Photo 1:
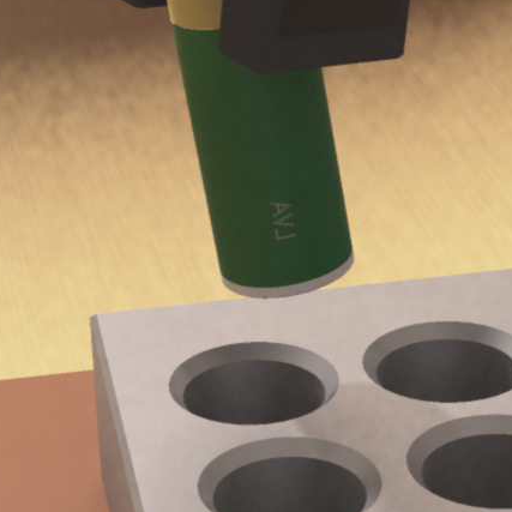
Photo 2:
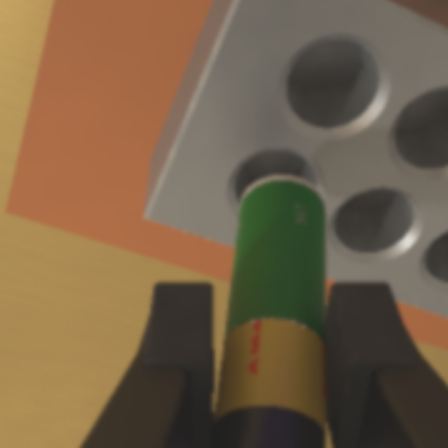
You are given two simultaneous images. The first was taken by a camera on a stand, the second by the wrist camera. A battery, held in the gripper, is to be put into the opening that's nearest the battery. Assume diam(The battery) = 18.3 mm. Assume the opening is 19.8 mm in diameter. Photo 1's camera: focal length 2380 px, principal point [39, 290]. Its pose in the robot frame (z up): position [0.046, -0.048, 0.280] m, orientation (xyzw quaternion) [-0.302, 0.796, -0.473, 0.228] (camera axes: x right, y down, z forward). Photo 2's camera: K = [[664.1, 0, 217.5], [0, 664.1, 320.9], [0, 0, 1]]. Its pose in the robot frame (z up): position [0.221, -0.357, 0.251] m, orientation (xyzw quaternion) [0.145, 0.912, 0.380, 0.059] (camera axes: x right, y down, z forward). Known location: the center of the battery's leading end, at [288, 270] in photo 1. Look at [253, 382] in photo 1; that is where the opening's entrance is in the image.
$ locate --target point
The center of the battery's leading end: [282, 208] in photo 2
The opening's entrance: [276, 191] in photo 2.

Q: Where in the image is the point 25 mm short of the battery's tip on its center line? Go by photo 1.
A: [257, 100]
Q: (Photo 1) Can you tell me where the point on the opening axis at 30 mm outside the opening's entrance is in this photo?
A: [245, 185]
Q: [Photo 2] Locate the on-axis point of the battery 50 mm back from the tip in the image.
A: [270, 407]
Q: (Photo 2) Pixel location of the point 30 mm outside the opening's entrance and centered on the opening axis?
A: [285, 275]
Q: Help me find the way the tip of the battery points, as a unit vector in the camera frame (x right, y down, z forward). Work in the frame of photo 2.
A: [0.10, -0.77, 0.63]
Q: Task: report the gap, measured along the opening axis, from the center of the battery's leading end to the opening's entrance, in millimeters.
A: 15.5 mm
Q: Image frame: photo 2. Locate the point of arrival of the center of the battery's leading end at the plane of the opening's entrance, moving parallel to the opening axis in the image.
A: [277, 168]
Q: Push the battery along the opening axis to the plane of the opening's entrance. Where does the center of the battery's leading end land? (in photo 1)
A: [291, 369]
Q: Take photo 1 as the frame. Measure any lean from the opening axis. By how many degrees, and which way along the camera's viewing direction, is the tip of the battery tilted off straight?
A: 2° toward the camera
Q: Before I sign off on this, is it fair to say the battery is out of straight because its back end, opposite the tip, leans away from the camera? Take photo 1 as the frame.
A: Yes
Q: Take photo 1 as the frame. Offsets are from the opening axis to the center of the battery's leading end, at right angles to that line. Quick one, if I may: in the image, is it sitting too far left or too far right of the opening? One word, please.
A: right
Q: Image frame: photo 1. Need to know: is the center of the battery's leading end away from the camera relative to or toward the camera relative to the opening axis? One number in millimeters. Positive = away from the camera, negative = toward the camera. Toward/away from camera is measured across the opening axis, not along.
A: 3.3
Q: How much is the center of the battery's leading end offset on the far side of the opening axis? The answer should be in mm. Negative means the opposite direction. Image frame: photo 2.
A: -6.1
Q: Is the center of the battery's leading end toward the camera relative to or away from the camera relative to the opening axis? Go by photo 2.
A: Toward
